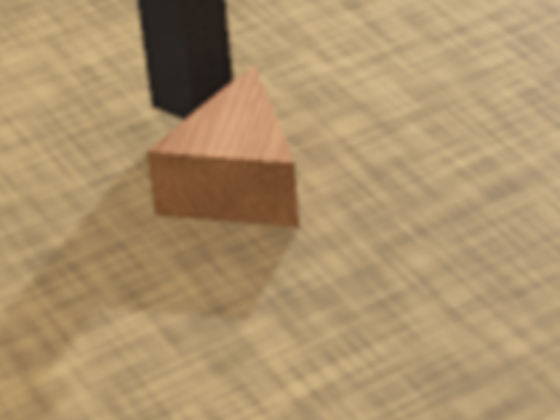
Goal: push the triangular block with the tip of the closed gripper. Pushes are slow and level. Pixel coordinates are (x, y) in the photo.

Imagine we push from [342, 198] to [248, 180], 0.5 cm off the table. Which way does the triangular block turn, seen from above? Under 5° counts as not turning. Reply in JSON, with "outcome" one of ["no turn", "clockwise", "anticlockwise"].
{"outcome": "clockwise"}
